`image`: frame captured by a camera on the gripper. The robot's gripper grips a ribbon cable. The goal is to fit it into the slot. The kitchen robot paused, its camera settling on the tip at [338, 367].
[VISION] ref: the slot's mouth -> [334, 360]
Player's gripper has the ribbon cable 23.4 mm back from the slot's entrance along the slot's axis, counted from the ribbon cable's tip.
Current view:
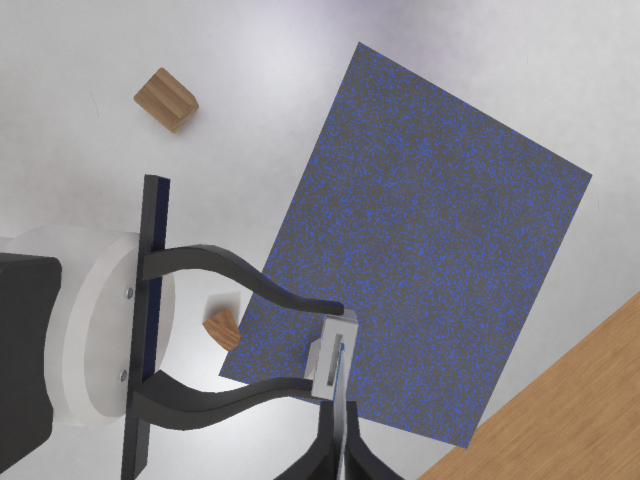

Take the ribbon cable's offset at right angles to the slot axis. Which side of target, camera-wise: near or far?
Near.

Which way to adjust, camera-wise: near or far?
Far.

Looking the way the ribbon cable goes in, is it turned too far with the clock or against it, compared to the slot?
Against it

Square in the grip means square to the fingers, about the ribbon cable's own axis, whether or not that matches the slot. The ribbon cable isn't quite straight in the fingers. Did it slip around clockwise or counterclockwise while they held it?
It slipped around clockwise, 9 degrees.

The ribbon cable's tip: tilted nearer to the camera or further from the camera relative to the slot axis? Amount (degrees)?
2° nearer

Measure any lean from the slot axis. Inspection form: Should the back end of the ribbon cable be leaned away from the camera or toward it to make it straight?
The back end should be leaned 2° toward the camera.

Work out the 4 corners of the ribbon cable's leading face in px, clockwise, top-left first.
[341, 338], [344, 339], [335, 395], [332, 395]

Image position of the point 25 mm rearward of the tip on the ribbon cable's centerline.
[338, 405]

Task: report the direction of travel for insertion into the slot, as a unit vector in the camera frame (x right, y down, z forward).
[0.04, -0.05, 1.00]

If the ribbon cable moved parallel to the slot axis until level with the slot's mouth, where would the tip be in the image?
[338, 345]

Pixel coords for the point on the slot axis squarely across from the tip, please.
[334, 385]

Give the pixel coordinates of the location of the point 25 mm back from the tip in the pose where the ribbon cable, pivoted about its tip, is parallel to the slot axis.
[338, 402]
